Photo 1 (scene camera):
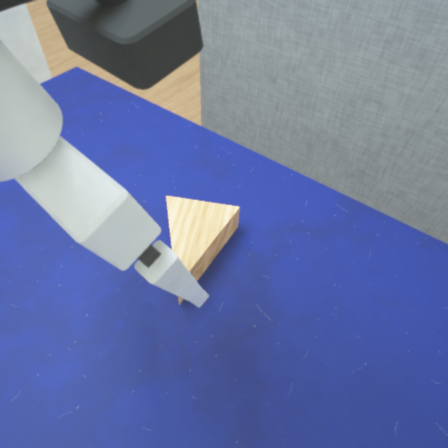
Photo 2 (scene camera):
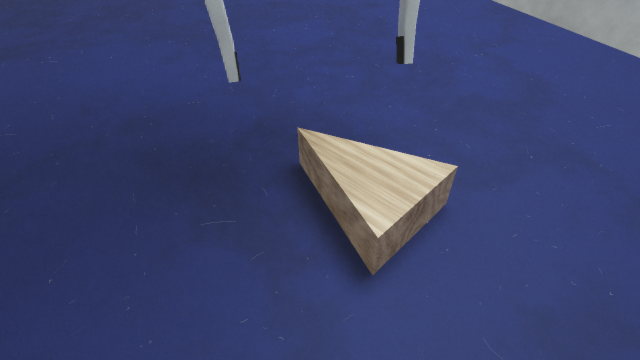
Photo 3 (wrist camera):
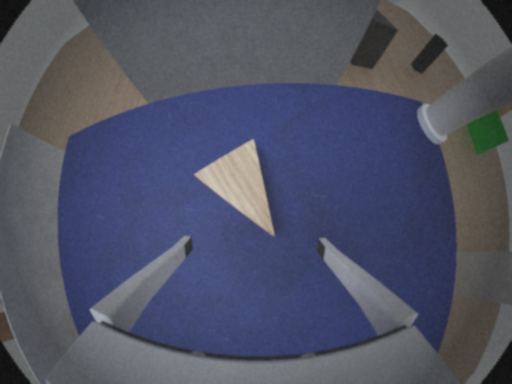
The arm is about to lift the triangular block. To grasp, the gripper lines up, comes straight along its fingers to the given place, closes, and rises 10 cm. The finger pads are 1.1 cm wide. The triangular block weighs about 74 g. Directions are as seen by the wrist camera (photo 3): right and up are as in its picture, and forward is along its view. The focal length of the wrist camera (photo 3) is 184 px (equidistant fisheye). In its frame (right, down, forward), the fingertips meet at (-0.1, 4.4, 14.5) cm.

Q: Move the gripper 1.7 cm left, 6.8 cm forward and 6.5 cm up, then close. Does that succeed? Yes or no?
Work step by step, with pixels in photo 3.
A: Open fingertips: (197, 173) and (285, 174)
Their height above the table: 1.3 cm
Way in: clear.
The fingers overlap it by 2.2 cm from their tips.
Width at the pads: 7.3 cm
Once gripped, the pads press on it about 5° from head-on.
Weight: about 74 g
Center of mass: (240, 184)
The pads can hold that.
Answer: Yes

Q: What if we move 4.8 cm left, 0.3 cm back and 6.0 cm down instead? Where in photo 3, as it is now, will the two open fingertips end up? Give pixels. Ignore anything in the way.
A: (153, 295) and (259, 308)

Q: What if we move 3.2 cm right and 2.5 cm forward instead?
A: (233, 237) and (338, 235)

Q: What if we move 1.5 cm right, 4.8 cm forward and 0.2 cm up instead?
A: (220, 229) and (316, 230)

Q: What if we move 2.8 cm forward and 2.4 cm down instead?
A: (203, 258) and (306, 259)
